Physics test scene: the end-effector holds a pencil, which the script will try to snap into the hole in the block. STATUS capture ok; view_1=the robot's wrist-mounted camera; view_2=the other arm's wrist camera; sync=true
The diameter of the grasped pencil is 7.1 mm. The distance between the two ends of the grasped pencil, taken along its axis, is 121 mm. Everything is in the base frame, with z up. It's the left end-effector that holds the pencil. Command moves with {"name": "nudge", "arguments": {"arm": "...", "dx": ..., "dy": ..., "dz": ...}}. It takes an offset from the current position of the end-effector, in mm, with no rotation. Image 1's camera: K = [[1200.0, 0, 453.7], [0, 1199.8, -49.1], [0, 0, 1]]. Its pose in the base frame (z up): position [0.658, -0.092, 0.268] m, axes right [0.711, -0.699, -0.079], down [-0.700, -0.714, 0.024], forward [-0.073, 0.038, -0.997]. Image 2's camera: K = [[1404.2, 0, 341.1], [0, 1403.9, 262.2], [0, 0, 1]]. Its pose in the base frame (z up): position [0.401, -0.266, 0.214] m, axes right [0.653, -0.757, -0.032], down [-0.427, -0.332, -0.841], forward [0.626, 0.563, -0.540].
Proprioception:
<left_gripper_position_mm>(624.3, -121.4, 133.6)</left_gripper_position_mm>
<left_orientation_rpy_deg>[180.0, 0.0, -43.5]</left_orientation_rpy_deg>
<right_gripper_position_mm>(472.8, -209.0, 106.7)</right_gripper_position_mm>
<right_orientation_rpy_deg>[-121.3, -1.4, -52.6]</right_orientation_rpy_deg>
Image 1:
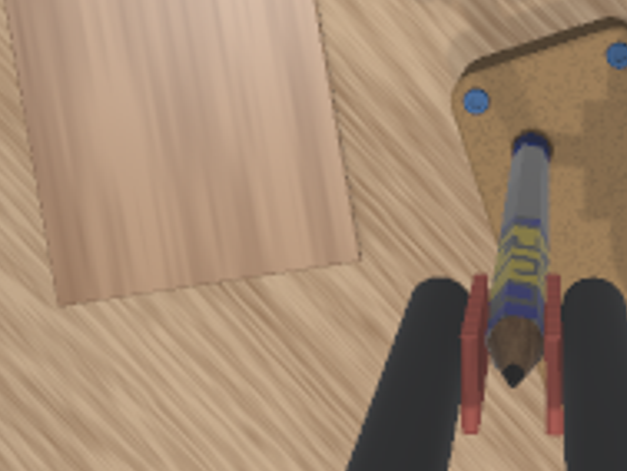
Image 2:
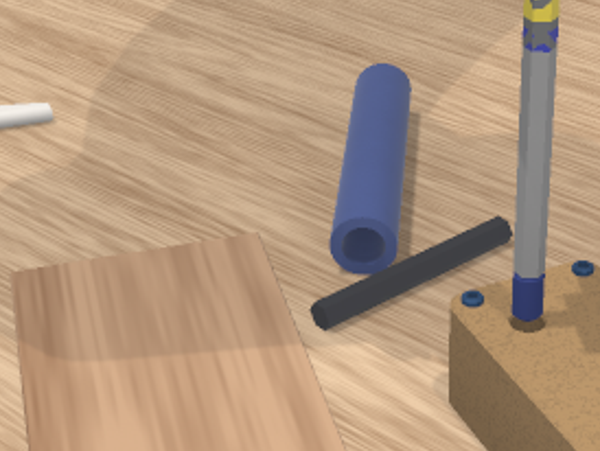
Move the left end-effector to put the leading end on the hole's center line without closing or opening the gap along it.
{"name": "nudge", "arguments": {"arm": "left", "dx": -0.1, "dy": -0.3, "dz": 0.0}}
